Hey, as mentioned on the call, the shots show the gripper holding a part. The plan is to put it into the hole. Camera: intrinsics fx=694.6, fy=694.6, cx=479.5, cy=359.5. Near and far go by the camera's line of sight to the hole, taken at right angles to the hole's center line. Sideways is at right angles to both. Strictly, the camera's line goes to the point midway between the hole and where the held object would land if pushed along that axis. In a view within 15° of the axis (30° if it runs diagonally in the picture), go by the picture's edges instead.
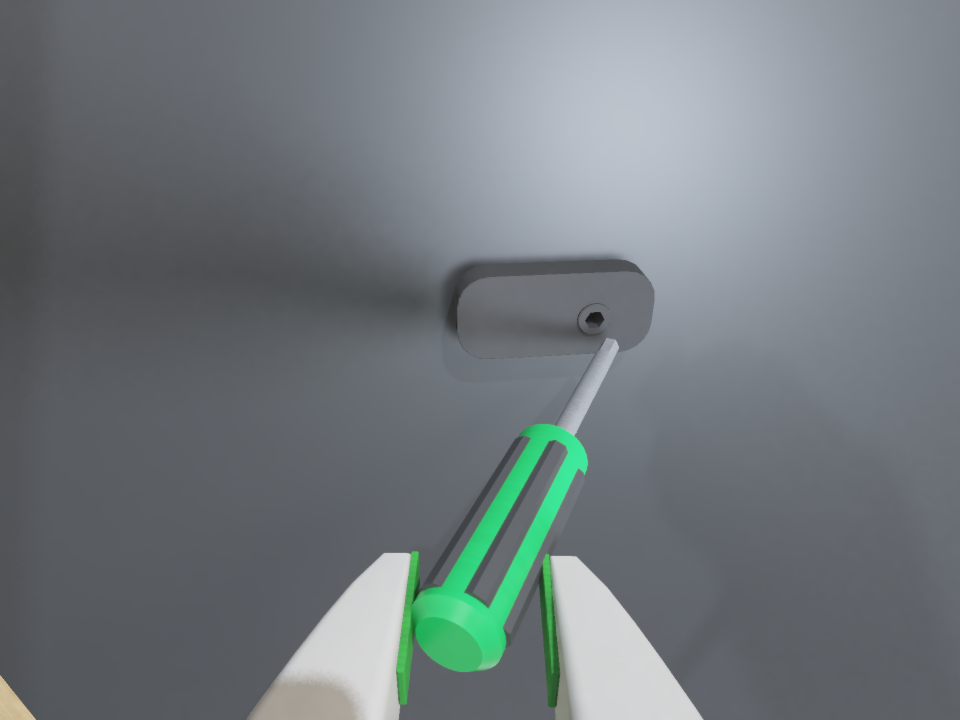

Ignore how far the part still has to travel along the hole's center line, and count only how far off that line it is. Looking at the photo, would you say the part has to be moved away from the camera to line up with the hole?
No
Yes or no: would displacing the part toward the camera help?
Yes
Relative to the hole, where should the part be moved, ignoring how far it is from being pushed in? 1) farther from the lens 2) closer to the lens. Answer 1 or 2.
2
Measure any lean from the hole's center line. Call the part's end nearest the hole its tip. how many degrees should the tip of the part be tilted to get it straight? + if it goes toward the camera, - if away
+16°
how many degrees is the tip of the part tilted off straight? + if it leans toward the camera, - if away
-16°
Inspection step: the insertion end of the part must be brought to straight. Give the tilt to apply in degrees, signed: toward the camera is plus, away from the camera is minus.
16°
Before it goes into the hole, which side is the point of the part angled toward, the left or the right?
It's angled toward the right.
